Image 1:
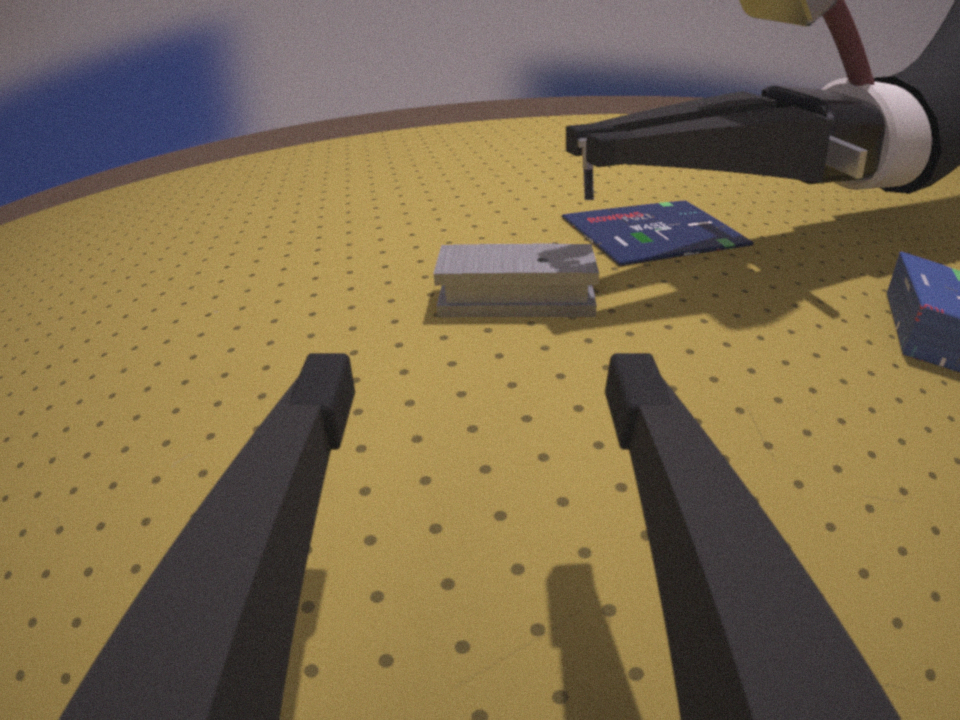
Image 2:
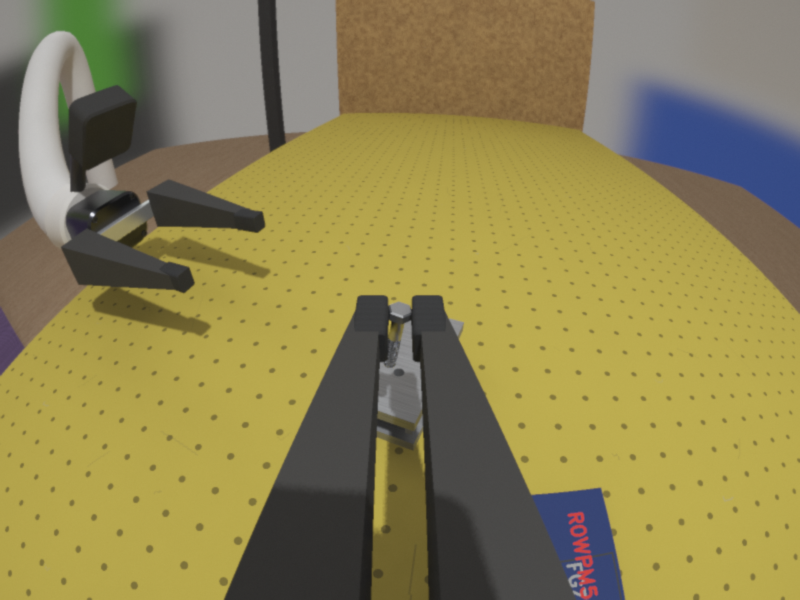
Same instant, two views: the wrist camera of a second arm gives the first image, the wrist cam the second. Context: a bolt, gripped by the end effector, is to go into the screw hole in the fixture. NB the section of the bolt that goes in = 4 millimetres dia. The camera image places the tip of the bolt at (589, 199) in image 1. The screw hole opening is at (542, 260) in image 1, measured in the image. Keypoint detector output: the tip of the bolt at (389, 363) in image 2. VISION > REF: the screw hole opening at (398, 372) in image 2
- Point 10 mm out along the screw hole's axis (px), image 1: (542, 235)
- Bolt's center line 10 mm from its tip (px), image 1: (588, 172)
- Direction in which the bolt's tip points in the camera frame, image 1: [0.09, 0.88, 0.46]
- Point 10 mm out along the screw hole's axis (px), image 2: (398, 354)
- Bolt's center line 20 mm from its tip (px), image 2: (399, 314)
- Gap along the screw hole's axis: 23 mm
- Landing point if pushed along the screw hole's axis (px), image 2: (390, 407)
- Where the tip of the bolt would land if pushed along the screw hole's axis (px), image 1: (586, 255)
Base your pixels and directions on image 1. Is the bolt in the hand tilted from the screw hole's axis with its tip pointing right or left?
Right
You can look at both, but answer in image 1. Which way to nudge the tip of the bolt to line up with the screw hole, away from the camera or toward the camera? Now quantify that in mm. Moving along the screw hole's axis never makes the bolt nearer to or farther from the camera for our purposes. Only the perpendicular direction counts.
Toward, 6 mm
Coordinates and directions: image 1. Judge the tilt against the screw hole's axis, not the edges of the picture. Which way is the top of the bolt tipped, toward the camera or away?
away
